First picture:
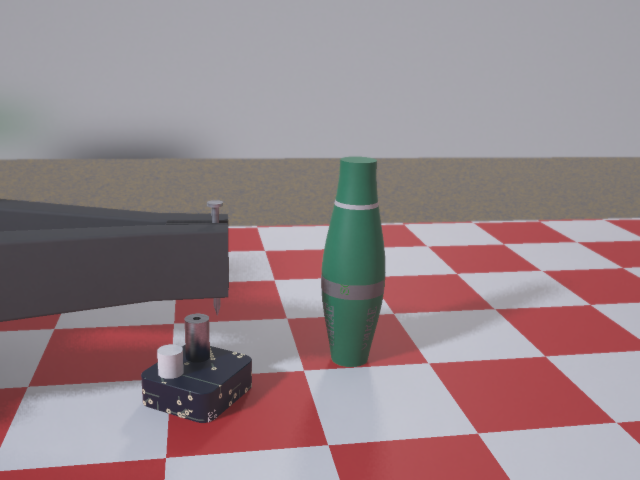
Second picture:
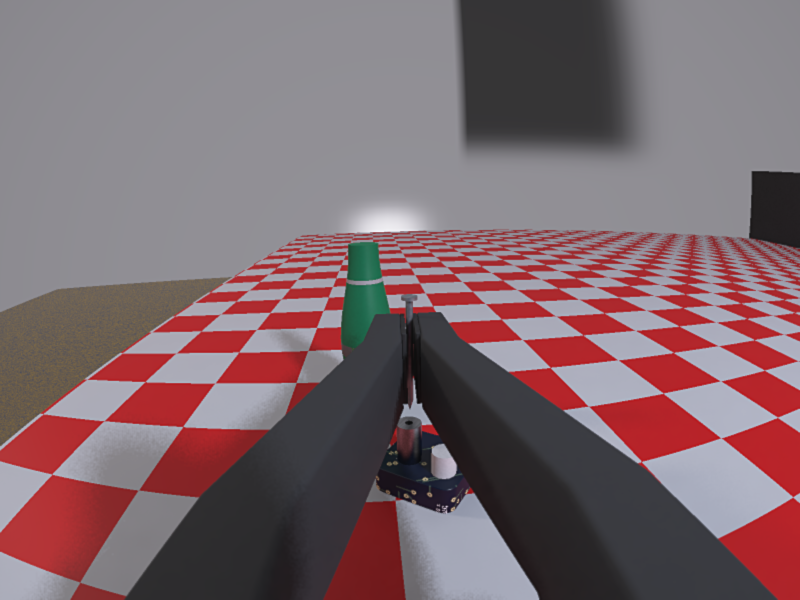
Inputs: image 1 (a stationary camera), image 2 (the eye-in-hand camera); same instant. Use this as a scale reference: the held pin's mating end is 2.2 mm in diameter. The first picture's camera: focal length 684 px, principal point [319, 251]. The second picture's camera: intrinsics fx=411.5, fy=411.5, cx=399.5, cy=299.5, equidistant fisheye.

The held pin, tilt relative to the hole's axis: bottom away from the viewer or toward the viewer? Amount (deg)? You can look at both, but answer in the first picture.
0.6 degrees away
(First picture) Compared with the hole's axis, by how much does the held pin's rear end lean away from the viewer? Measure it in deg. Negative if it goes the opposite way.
-0.6
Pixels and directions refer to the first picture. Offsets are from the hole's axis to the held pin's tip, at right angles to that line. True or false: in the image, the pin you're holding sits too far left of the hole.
False
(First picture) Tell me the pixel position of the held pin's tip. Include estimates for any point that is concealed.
[217, 315]
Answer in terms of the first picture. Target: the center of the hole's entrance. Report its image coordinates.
[196, 318]
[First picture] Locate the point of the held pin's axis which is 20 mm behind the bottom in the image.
[216, 256]
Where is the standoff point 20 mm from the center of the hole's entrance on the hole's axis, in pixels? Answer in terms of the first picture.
[195, 259]
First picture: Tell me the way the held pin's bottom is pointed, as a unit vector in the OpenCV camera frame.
[-0.03, 0.95, 0.32]
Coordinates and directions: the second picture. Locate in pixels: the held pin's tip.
[409, 409]
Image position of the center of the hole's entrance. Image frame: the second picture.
[409, 422]
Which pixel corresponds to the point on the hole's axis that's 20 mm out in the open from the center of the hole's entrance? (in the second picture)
[408, 364]
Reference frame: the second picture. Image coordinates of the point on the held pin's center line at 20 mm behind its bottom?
[409, 351]
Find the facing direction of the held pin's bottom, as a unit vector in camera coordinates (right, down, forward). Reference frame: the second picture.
[0.01, 0.97, 0.25]
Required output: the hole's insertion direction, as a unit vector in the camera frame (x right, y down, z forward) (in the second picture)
[0.02, 0.97, 0.25]
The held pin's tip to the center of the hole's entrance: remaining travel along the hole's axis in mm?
1.2 mm
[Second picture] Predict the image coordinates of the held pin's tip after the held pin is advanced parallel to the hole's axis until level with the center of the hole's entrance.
[409, 412]
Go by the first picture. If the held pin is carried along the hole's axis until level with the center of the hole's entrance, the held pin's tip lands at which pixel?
[217, 318]
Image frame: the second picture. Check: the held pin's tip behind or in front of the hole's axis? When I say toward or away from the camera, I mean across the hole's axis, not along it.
Behind
